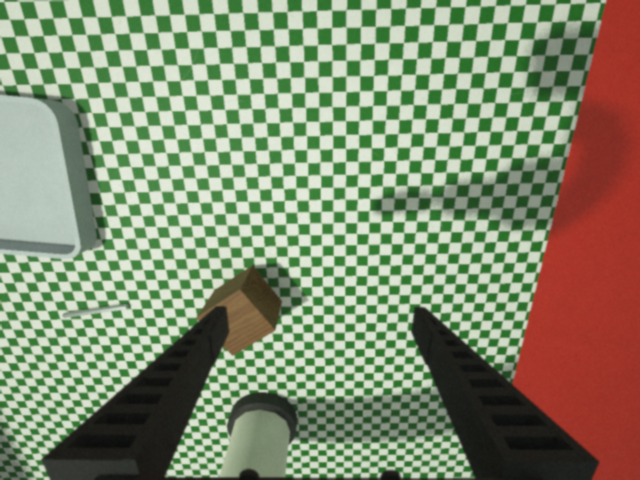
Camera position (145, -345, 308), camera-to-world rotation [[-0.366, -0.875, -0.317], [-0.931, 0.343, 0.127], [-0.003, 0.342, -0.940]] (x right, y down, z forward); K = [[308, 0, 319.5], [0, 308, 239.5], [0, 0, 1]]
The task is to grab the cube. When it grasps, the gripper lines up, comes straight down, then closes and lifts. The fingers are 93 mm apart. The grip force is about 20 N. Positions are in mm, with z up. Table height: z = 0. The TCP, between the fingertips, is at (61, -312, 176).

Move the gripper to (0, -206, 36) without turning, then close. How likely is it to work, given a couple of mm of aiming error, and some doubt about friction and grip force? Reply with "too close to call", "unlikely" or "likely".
likely

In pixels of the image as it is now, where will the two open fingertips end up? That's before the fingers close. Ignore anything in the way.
(201, 318) and (291, 318)

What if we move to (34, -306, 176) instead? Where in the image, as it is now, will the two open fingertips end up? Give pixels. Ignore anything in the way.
(242, 362) and (416, 362)

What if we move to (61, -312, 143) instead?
(243, 287) and (397, 288)

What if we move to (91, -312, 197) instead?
(179, 291) and (407, 292)

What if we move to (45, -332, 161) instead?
(281, 315) and (448, 315)
